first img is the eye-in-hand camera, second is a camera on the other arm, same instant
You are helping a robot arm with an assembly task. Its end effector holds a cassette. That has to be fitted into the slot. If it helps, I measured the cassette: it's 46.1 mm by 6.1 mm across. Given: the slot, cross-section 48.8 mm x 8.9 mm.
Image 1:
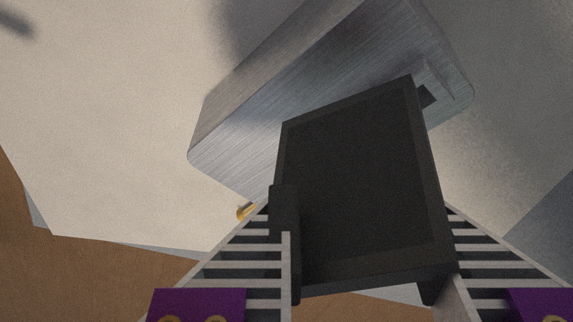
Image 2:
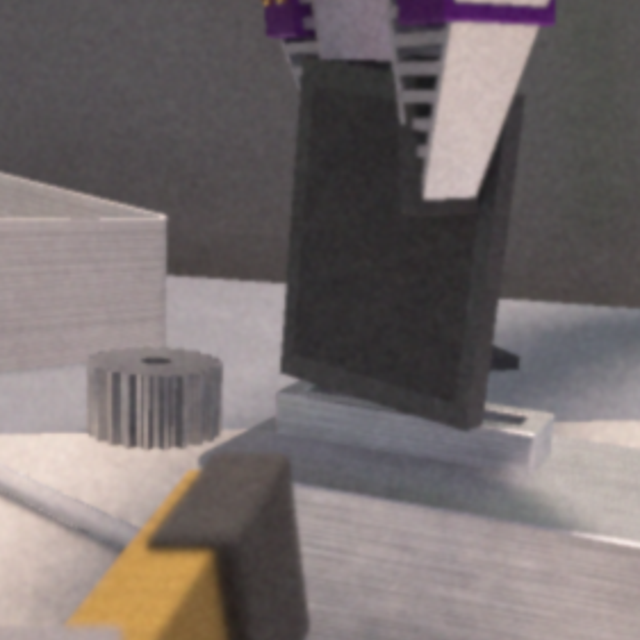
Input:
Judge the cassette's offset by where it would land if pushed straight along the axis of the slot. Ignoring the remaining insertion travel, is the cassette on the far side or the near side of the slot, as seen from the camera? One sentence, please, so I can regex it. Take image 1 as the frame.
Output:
It is on the near side.
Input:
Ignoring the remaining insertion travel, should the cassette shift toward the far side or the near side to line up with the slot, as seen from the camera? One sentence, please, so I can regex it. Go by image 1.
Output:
It should shift toward the far side.
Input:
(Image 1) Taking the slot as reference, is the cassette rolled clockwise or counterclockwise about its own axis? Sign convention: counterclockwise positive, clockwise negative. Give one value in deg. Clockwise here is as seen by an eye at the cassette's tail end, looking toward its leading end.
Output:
-15
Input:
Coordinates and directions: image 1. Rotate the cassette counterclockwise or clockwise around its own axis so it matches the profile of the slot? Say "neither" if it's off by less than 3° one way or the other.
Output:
Counterclockwise
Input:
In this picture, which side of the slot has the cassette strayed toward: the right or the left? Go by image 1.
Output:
It has strayed toward the left.
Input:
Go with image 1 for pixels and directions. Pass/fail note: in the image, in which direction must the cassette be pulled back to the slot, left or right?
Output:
Right
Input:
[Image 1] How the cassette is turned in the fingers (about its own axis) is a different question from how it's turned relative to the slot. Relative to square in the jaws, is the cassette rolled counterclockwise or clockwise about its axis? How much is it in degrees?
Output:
30° counterclockwise
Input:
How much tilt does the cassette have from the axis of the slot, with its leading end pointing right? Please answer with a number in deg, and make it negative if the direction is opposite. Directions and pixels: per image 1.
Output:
3
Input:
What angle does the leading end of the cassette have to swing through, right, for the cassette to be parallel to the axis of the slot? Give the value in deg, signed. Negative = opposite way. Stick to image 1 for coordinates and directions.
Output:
-3
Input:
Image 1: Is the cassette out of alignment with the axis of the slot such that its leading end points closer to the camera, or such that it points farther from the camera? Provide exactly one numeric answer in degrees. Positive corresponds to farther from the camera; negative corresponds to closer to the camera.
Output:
0
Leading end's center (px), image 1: (345, 105)
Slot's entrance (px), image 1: (370, 129)
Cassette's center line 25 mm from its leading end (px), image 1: (346, 159)
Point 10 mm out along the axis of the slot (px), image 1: (373, 148)
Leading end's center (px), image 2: (378, 399)
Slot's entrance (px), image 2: (417, 402)
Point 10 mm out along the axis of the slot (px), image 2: (420, 358)
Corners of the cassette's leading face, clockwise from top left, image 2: (279, 373), (299, 369), (482, 425), (465, 432)
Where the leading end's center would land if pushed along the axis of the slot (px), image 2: (376, 421)
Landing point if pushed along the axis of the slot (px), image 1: (344, 97)
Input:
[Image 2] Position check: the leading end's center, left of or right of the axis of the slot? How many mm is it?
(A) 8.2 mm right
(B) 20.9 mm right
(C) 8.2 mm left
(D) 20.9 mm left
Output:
C
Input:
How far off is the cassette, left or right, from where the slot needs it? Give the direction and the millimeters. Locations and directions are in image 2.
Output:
8.2 mm left
